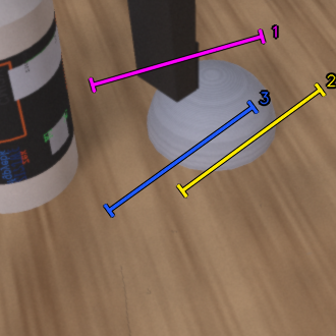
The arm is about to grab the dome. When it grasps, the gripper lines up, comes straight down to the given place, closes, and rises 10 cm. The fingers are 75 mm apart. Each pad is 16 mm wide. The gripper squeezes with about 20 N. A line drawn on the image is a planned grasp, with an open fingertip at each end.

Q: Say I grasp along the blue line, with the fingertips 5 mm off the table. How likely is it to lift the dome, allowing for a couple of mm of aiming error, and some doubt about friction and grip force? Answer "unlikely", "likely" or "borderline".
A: unlikely
